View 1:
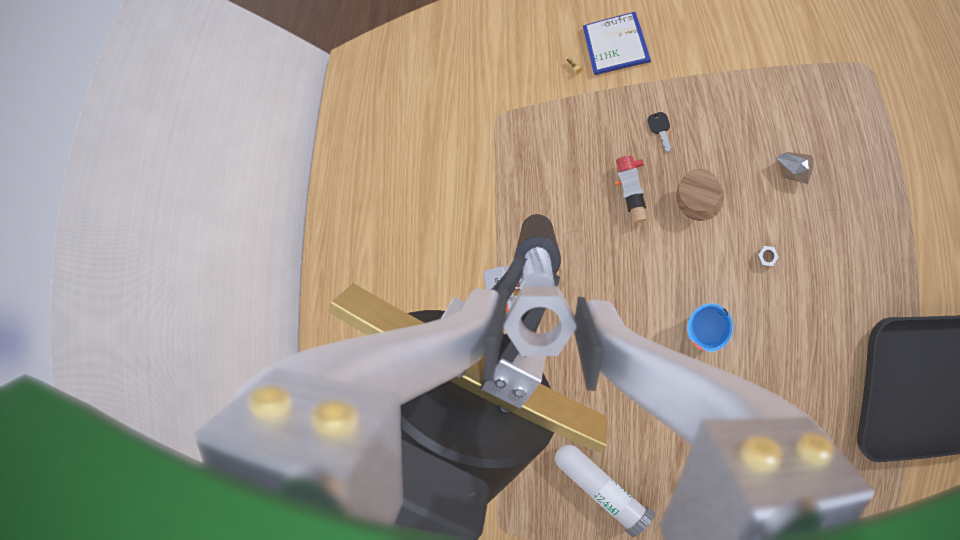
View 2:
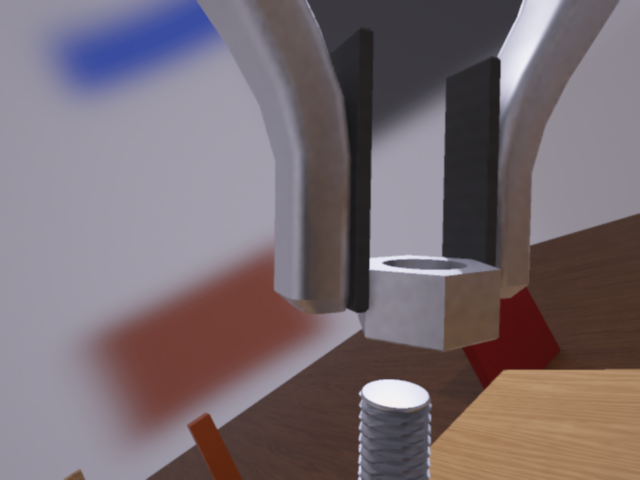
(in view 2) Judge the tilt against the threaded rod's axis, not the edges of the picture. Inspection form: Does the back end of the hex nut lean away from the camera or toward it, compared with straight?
The back end leans 2° toward the camera.
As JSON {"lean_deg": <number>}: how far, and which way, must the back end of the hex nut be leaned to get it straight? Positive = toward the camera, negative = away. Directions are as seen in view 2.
{"lean_deg": -2}
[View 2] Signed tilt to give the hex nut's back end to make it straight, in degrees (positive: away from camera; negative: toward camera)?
+2°
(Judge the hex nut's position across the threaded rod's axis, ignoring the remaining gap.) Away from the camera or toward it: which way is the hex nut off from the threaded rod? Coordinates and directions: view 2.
toward
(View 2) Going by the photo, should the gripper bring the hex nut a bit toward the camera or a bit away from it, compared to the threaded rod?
A bit away from the camera, 2.7 mm.
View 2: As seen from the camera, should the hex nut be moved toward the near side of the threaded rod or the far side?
far
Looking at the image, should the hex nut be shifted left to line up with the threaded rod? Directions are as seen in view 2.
Yes
